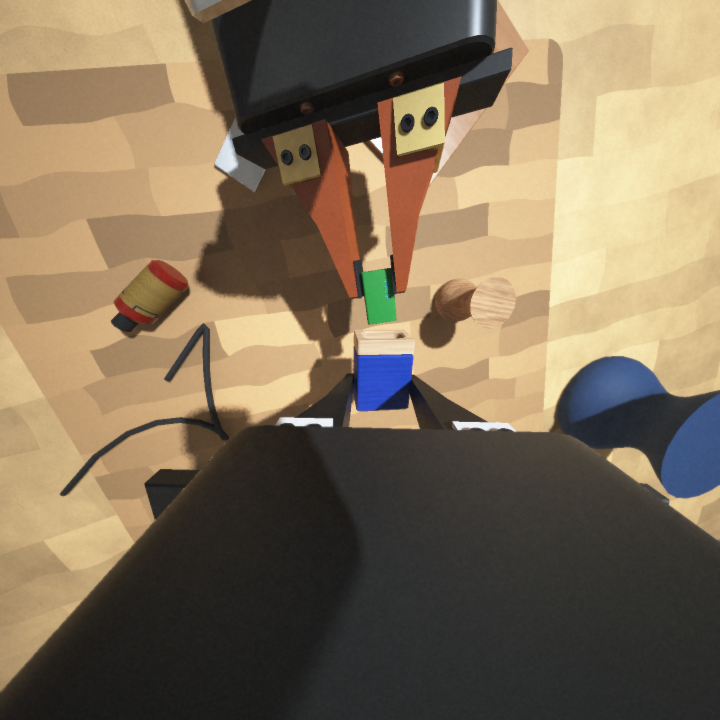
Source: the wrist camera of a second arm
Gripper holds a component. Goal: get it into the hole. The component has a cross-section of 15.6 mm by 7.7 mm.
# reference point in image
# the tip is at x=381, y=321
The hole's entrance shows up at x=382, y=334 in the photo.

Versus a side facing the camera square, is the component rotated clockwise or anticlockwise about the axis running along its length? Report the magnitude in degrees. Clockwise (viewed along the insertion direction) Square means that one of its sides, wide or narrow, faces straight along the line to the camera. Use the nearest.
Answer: Anticlockwise, 5°
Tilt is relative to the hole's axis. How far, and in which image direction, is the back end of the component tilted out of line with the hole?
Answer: 9° to the left
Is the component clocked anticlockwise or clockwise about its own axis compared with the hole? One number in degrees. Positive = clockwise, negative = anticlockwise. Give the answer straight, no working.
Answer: 5
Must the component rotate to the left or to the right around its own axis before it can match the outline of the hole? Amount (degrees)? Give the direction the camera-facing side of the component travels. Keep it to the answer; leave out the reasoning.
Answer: Right, 5°
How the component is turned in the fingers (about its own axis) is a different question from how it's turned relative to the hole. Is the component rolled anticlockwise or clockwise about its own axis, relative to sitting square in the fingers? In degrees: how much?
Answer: Anticlockwise, 14°
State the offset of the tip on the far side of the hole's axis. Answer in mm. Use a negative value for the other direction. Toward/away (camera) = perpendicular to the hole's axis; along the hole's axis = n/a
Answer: 5.4
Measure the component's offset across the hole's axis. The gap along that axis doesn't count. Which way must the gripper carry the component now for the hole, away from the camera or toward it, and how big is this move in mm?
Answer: Toward the camera, 5.4 mm.
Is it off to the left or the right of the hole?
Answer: left
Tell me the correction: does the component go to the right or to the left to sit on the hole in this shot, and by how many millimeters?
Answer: To the right, 0.9 millimeters
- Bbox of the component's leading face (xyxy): [367, 317, 397, 325]
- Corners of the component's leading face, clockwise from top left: x=367, y=321, x=394, y=317, x=397, y=320, x=368, y=325
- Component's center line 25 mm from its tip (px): x=376, y=273
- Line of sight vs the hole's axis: 75°
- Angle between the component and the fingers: 0°
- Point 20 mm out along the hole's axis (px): x=384, y=296
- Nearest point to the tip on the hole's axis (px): x=383, y=323
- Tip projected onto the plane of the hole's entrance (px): x=381, y=331
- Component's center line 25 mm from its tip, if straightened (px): x=384, y=273
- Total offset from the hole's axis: 5.5 mm
